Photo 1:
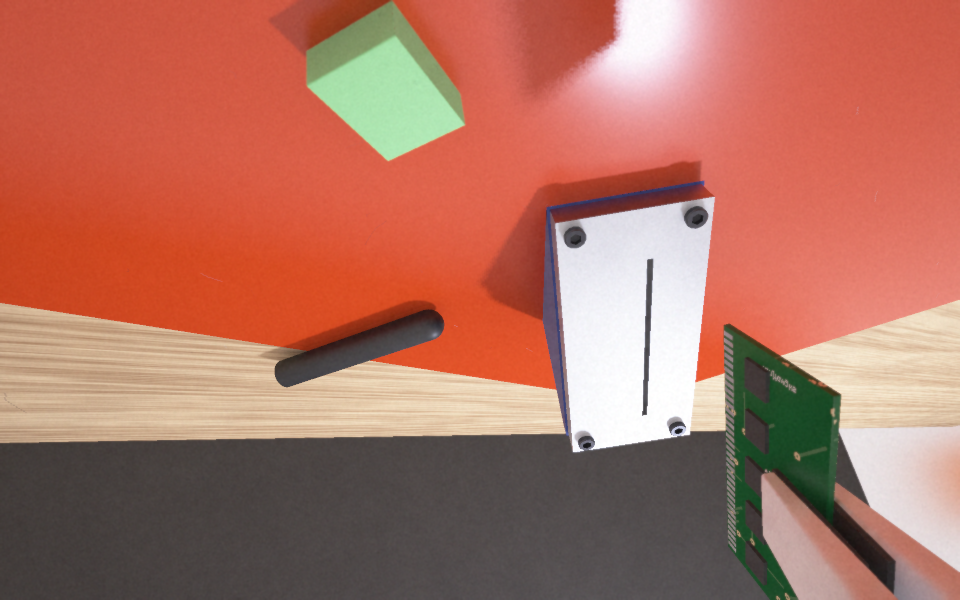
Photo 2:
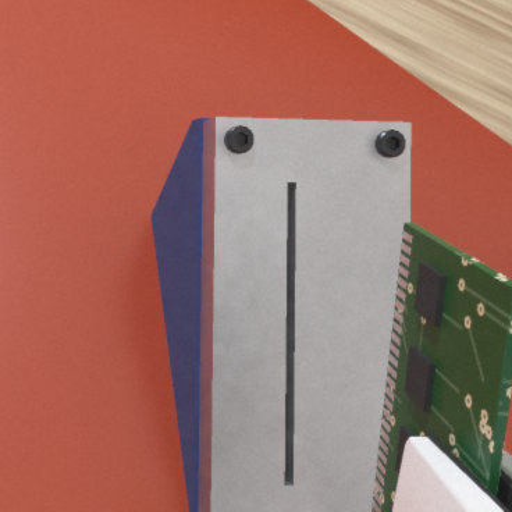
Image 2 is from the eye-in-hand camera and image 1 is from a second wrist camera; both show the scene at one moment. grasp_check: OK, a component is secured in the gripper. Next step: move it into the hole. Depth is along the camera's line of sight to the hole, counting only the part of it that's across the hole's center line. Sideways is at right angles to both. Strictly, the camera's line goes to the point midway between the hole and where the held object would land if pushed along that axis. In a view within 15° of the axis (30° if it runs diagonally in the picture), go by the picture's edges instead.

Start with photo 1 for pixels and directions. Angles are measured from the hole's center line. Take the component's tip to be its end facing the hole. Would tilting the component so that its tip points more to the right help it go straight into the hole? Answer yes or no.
yes
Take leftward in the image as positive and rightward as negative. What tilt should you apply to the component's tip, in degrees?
-12°
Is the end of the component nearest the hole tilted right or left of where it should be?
left
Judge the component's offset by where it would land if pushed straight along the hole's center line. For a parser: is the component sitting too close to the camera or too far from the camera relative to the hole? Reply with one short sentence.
It is too close to the camera.
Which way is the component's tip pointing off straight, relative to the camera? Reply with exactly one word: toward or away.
away
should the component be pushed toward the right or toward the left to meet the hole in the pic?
toward the left
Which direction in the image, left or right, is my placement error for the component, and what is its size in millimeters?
Right, 7.3 mm
